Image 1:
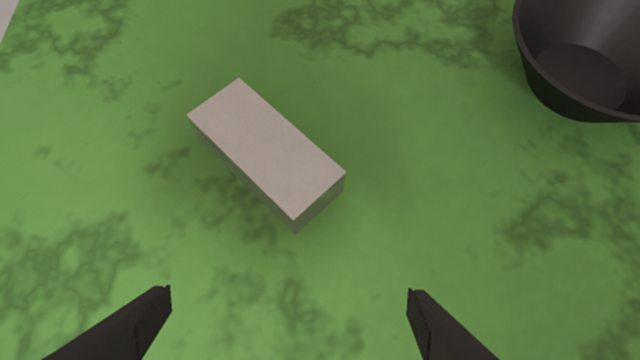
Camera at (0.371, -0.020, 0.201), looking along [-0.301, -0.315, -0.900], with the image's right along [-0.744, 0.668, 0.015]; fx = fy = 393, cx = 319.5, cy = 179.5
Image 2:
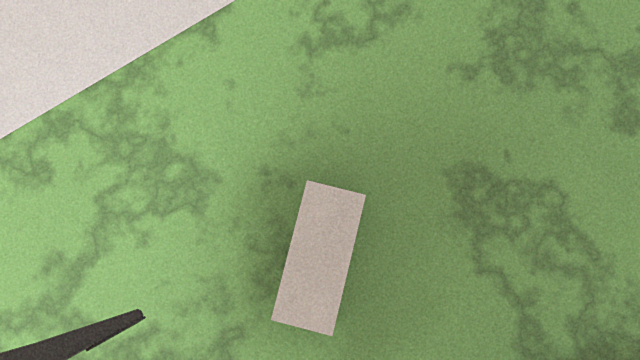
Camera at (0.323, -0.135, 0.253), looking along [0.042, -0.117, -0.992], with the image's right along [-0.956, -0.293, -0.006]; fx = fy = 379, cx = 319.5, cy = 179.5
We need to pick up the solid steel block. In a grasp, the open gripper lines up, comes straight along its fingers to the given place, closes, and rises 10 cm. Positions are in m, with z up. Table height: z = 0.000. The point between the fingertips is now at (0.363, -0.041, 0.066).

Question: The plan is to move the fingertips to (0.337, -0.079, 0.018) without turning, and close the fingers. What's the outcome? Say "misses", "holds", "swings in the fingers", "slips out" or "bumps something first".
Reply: slips out

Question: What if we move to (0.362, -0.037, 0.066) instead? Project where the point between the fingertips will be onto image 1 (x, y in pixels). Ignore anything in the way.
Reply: (299, 308)

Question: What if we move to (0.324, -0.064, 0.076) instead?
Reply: (330, 169)

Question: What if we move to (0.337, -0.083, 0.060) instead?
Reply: (272, 176)

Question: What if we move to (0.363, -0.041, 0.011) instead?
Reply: (296, 319)

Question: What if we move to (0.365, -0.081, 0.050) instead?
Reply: (222, 232)

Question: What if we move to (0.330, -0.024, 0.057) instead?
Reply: (391, 277)

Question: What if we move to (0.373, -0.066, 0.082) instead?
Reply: (208, 251)
